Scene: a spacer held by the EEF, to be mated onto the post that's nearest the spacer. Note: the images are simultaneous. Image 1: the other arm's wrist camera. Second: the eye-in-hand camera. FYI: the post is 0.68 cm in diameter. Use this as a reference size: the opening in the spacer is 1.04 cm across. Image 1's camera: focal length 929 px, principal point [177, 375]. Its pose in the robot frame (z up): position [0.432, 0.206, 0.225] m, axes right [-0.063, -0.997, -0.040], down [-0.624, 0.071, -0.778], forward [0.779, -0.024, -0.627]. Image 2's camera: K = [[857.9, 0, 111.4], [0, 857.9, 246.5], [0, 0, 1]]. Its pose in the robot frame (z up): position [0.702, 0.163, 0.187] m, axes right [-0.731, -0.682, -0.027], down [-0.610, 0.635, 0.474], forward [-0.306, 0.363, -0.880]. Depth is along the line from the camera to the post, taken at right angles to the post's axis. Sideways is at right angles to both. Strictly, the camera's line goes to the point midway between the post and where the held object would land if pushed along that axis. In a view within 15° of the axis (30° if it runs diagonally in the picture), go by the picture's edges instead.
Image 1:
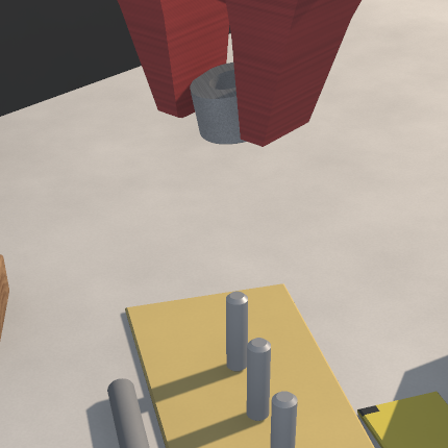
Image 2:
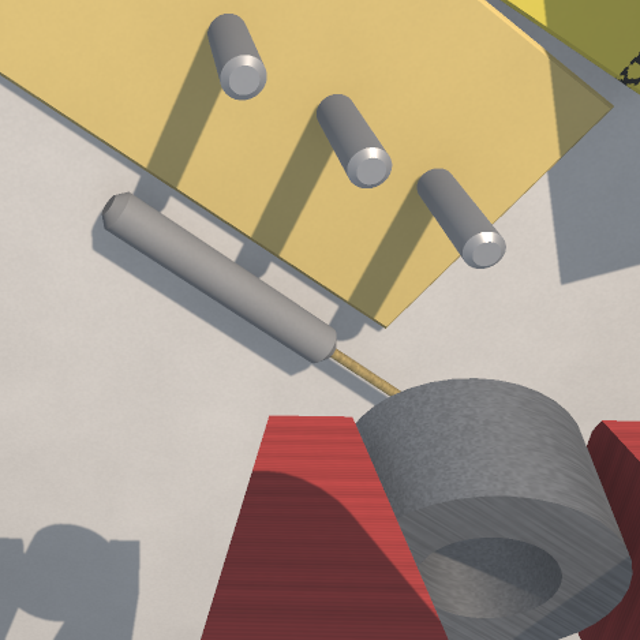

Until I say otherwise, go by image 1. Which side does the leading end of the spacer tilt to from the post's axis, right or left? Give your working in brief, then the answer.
Leading end at [239, 124]
10 mm back along its center line: [232, 86]
If it were straight, that would be at [239, 84]
The difference has a component of 7.3 px left
At about 4.22 px/mm, that's 7.3 / 4.22 = 1.7 mm
Its rear end leans asin(1.7 / 10) = 10° that way, so its leading end points right
Answer: Right
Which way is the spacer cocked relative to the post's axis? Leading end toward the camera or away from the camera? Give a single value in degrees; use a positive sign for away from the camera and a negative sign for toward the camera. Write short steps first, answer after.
Leading end at [239, 124]
10 mm back along its center line: [232, 86]
If it were straight, that would be at [239, 84]
The difference has a component of 0.6 px toward the camera
At about 1.63 px/mm, that's 0.6 / 1.63 = 0.4 mm
Its rear end leans asin(0.4 / 10) = 2° that way, so its leading end points away from the camera
Answer: +2
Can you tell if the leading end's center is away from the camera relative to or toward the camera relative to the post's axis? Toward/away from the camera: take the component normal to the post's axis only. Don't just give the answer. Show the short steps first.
Image 1: leading end at [239, 124], post at [259, 342]
Image 2: leading end at [458, 457], post at [371, 171]
Let g be the gap along the axis, d the offset away from image 1's camera, and s the offset to the right in image 1
s ≈ -5.7 mm
In image 1 it looks 52.9 mm out along the axis: 0.8 g + 0.6 d + 0.01 s = 52.9
In image 2 it looks 25.2 mm out along the axis: 0.46 g - 0.88 d - 0.07 s = 25.2
Solving: g = 62.7 mm, d = 4.6 mm
Answer: Away
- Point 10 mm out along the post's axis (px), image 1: [259, 313]
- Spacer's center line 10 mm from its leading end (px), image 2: [482, 559]
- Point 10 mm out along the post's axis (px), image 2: [388, 199]
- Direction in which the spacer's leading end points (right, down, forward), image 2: [0.14, -0.59, 0.80]
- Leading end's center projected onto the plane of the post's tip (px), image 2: [321, 170]
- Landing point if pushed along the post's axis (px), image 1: [239, 332]
